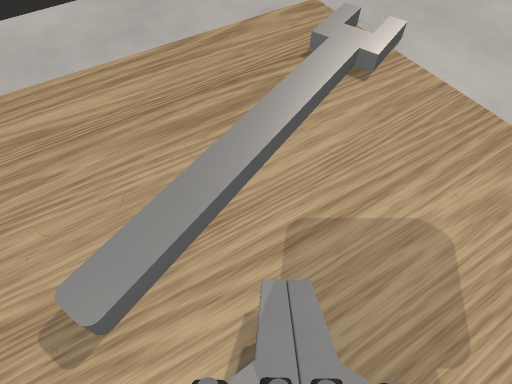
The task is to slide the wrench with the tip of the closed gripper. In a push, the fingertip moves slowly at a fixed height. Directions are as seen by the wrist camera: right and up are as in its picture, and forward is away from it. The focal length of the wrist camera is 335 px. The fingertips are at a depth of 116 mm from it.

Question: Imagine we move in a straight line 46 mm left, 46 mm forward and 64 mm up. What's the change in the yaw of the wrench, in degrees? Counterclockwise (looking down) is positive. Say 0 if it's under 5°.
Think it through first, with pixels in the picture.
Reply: The push goes from [285, 291] to [183, 131].
In the picture, it goes mostly up.
The center of mass is at [286, 106].
The push's line passes left of the center of mass.
Pushing up, left of the center of mass, turns it clockwise.
Answer: -22

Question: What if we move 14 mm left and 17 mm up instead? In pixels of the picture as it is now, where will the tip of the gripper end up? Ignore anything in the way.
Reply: [244, 242]
